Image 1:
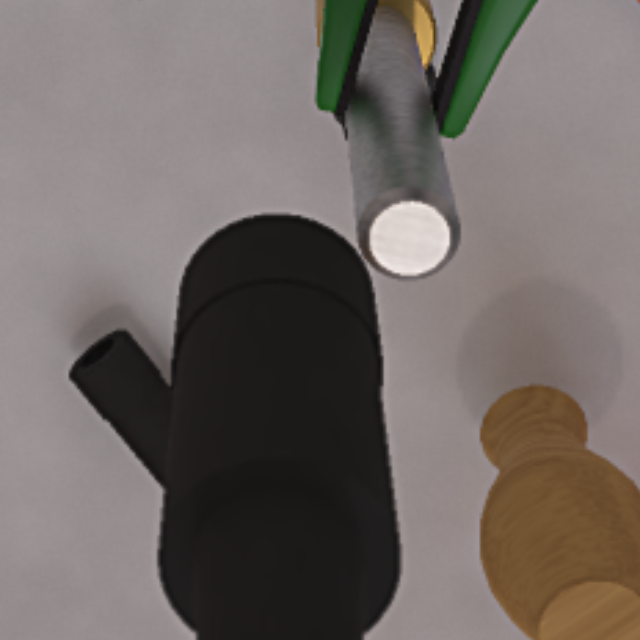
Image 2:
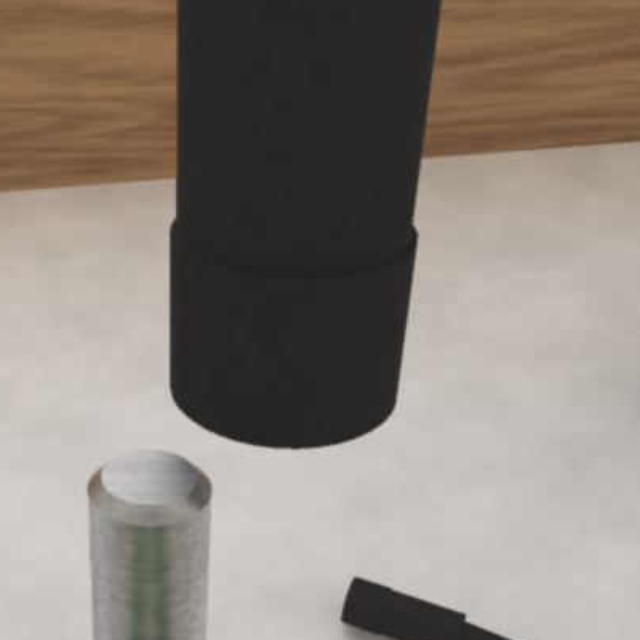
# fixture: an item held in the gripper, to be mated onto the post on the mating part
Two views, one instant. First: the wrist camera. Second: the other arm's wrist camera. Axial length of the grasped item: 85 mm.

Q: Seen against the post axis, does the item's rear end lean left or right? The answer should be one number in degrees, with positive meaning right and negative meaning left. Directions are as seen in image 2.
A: -1
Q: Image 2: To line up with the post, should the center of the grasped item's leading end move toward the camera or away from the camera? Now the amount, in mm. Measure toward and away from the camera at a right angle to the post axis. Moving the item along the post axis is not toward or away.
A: toward, 9.1 mm
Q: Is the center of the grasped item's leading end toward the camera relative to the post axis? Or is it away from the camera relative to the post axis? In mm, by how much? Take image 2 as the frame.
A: away, 9.1 mm
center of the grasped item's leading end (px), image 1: [276, 301]
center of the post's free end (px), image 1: [409, 238]
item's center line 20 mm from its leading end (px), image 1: [277, 405]
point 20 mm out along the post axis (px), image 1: [425, 334]
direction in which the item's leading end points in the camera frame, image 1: [0.05, -0.38, 0.93]
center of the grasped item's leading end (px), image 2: [281, 389]
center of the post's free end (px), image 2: [149, 475]
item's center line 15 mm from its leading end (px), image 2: [292, 222]
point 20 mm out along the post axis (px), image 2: [149, 240]
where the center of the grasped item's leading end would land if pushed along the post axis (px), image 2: [278, 421]
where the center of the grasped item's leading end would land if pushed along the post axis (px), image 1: [276, 287]
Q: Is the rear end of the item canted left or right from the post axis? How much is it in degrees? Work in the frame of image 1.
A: right, 1°
